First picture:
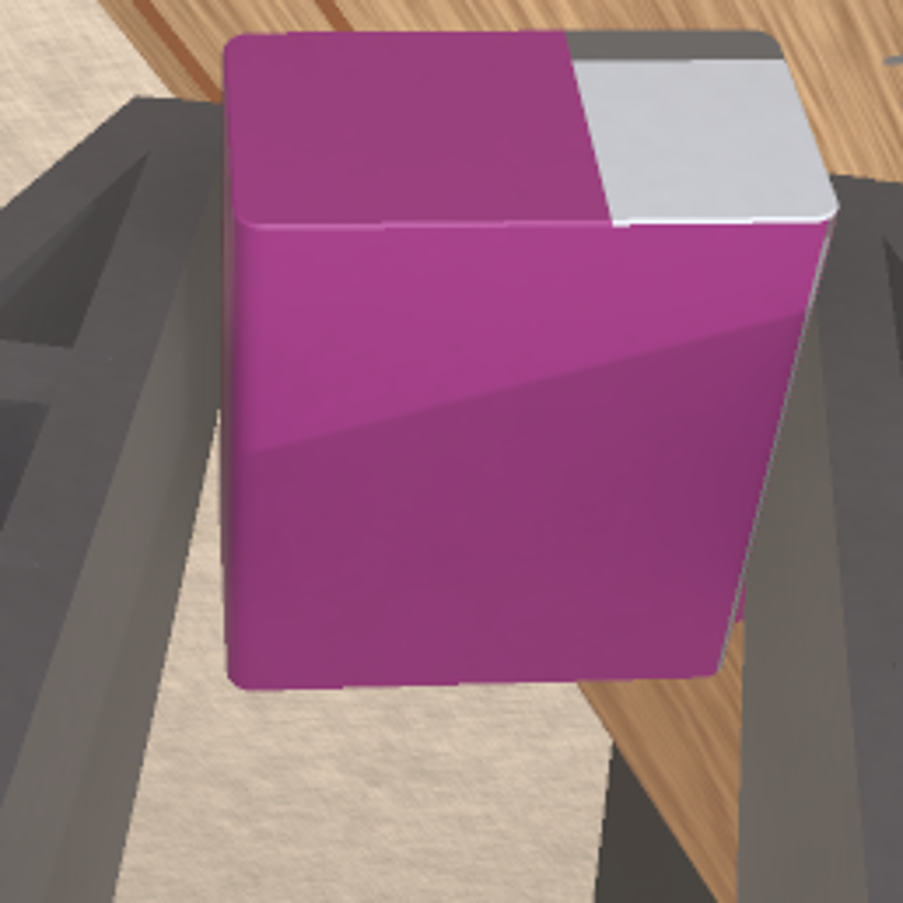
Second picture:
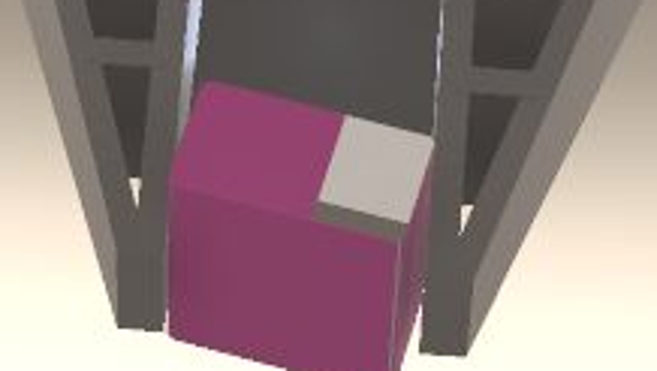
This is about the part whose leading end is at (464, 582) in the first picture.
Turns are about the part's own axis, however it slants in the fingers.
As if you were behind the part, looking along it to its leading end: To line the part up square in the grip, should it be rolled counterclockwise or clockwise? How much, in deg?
Clockwise, 12°
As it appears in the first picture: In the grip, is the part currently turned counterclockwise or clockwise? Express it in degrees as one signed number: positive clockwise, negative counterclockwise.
-12
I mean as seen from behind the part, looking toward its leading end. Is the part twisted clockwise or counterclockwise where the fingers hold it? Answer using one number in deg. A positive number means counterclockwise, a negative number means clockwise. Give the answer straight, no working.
12
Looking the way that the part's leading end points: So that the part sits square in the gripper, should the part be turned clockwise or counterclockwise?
Clockwise
